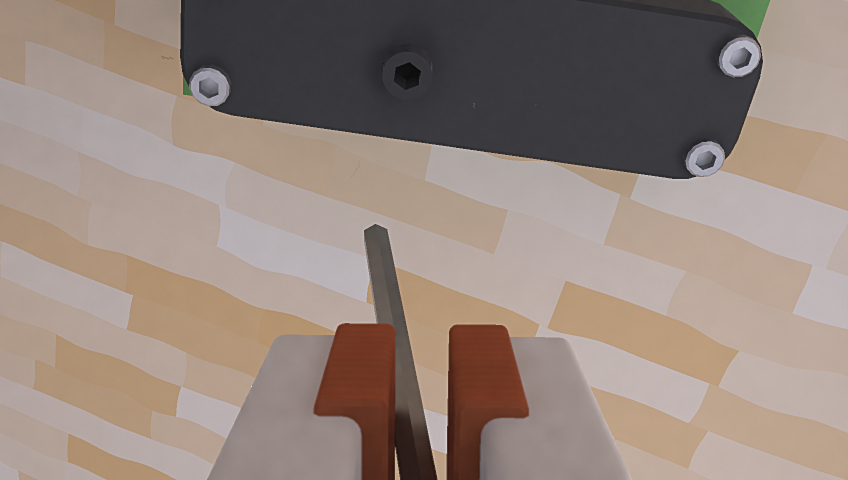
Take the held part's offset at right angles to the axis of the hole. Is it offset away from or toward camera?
Away
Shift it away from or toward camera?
Toward
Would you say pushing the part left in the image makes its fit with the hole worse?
Yes
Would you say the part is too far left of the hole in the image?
Yes
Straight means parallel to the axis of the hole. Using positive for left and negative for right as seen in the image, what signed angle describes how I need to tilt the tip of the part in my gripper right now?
-8°
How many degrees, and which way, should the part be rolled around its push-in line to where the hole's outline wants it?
8° clockwise.
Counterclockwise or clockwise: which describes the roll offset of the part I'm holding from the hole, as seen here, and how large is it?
Counterclockwise, 8°.
